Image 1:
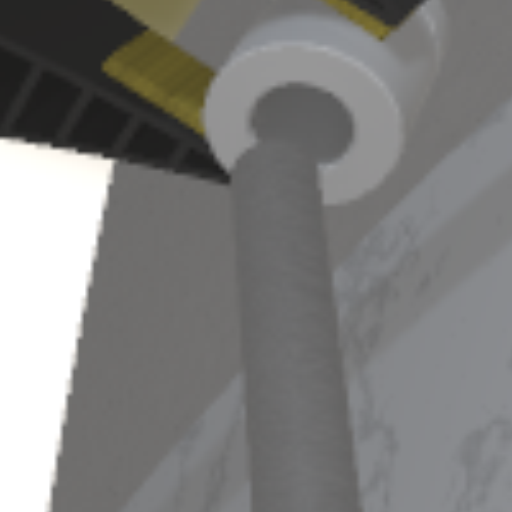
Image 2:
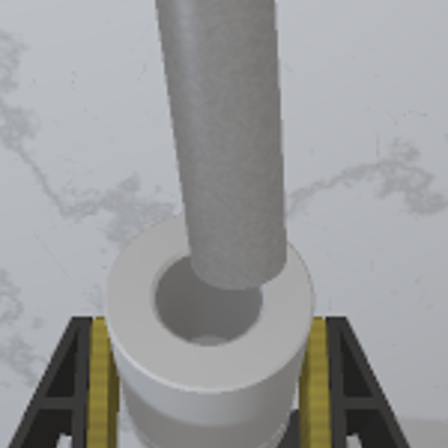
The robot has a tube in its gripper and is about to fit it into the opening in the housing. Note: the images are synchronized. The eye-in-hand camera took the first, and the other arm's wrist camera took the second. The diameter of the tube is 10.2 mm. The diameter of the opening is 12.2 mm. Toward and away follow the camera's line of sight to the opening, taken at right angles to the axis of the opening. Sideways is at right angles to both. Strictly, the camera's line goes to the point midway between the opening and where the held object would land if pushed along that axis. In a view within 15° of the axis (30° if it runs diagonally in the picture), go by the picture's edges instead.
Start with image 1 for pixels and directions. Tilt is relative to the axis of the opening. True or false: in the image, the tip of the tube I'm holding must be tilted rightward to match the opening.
True

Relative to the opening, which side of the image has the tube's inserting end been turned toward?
Left

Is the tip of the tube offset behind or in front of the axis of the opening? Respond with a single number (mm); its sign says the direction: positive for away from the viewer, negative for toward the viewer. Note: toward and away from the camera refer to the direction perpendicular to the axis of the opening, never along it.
3.2

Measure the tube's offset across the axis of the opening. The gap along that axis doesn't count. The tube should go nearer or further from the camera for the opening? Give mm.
Nearer, 3.2 mm.
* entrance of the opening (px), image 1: [301, 129]
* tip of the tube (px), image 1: [274, 174]
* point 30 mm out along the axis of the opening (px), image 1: [230, 260]
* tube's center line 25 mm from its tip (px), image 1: [286, 305]
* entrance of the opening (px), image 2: [209, 293]
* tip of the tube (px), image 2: [238, 257]
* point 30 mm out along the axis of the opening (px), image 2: [209, 108]
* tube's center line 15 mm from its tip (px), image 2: [228, 136]
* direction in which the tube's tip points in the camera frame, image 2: [0.09, 0.66, 0.75]
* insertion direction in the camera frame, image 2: [0.00, 0.41, 0.91]
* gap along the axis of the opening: 7.0 mm
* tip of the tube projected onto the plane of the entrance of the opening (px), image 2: [236, 291]
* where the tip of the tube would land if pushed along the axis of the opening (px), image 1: [289, 147]
